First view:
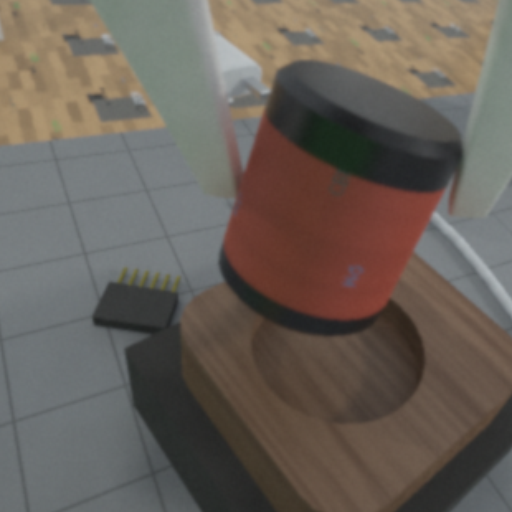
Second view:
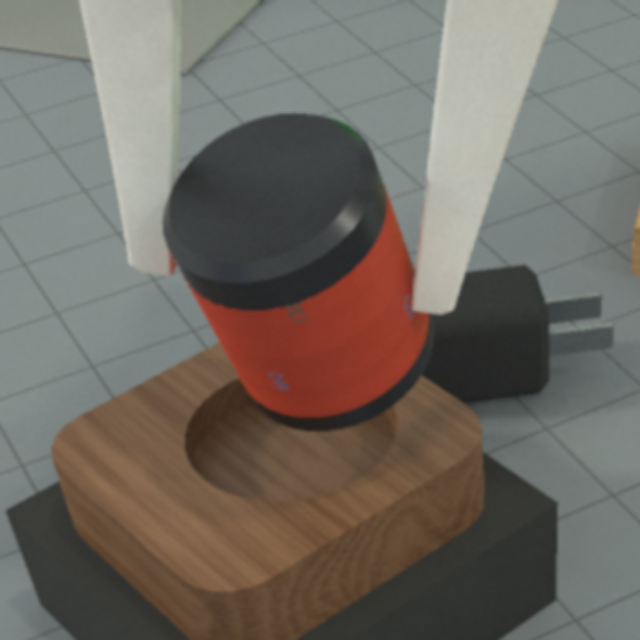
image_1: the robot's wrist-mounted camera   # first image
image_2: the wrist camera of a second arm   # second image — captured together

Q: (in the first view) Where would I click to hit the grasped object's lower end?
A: (300, 284)
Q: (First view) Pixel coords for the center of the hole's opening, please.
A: (340, 342)
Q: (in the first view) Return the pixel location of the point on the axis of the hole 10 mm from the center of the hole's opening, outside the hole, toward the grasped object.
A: (348, 315)
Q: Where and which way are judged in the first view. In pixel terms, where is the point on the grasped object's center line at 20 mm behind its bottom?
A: (334, 202)
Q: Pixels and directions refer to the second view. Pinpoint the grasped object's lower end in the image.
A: (341, 358)
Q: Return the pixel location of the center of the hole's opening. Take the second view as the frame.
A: (290, 429)
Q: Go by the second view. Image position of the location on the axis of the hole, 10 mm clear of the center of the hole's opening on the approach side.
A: (283, 386)
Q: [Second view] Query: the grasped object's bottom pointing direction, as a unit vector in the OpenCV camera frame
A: [0.24, 0.45, 0.86]
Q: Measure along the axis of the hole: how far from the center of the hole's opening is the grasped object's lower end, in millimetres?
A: 16.6 mm
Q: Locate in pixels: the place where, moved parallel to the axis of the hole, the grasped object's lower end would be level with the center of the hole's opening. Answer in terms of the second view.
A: (350, 431)
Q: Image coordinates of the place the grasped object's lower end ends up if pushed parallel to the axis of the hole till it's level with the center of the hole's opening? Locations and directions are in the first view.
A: (291, 332)
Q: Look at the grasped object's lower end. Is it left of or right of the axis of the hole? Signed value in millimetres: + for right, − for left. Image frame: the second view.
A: 11.1
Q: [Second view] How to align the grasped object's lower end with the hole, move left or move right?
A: Left
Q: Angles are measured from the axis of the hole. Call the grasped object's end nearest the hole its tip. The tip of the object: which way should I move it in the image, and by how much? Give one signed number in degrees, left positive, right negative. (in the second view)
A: 13°
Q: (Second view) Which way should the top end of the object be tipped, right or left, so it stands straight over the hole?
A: It should be tipped right.
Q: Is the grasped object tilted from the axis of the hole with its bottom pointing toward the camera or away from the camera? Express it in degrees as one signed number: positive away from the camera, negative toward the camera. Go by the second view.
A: 11
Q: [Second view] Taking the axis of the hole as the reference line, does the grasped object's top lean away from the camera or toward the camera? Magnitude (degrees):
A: 11 degrees toward
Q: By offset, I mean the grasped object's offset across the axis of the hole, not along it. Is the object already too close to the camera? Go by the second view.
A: Yes
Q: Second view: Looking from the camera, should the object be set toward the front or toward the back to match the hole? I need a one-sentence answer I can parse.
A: It should be set toward the back.
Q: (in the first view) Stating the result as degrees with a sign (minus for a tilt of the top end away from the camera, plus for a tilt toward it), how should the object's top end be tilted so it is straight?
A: +15°
